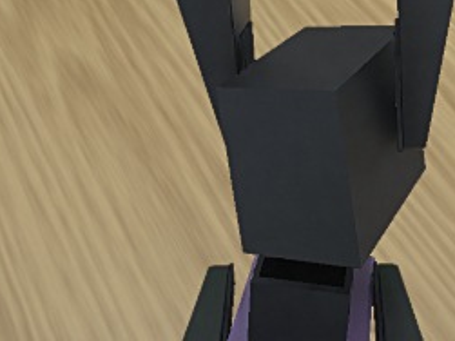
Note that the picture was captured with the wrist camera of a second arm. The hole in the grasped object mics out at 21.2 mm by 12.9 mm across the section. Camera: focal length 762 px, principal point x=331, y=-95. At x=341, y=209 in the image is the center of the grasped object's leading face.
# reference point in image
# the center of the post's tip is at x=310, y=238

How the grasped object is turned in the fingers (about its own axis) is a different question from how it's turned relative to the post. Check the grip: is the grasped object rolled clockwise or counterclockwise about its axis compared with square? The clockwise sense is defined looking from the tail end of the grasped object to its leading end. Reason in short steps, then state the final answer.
Across its leading end, its midline runs from x=288, y=204 to x=397, y=215
Square in the fingers, that would run from x=282, y=214 to x=401, y=204
So it's rolled about 19° clockwise
Final answer: Clockwise
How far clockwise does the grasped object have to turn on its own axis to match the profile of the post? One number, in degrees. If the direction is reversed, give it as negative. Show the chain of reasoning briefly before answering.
Across its leading end, its midline runs from x=288, y=204 to x=397, y=215
Matched to the post, that would run from x=282, y=214 to x=401, y=204
So it's rolled about 19° clockwise
Final answer: -19
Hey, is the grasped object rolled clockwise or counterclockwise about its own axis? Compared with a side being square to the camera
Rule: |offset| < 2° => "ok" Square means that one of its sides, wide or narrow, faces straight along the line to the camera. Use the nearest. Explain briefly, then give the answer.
Across its leading end, its midline runs from x=288, y=204 to x=397, y=215
Square to the camera, that would run from x=281, y=219 to x=400, y=199
So it's rolled about 28° clockwise
Final answer: Clockwise
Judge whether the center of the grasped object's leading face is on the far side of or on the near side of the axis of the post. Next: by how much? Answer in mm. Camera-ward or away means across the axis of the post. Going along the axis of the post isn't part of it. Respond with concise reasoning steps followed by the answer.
Leading end at x=341, y=209, post at x=310, y=238
Gap along the axis ≈ 4.7 mm
Pushed straight on, it lands at x=338, y=241
Its miss has a component of 0.6 px to the near side
Scale that way ≈ 4.53 px/mm
Offset = 0.6 / 4.53 = 0.1 mm
Final answer: 0.1 mm to the near side
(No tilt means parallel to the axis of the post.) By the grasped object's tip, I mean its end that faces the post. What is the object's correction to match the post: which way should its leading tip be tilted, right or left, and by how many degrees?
Left, 12 degrees
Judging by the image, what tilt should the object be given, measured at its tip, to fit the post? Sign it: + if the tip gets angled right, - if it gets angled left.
-12°
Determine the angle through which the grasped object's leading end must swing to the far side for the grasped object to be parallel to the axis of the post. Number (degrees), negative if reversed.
3
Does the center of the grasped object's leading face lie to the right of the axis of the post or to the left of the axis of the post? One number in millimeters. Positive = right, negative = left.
3.8
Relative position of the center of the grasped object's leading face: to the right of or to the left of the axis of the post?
Right
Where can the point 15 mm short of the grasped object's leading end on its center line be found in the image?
x=325, y=100
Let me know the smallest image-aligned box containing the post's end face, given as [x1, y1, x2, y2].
[250, 192, 359, 295]
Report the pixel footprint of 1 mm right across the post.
7.5
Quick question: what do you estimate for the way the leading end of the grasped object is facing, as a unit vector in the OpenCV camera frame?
[0.14, 0.98, 0.11]
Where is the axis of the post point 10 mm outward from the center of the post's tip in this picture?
x=315, y=169
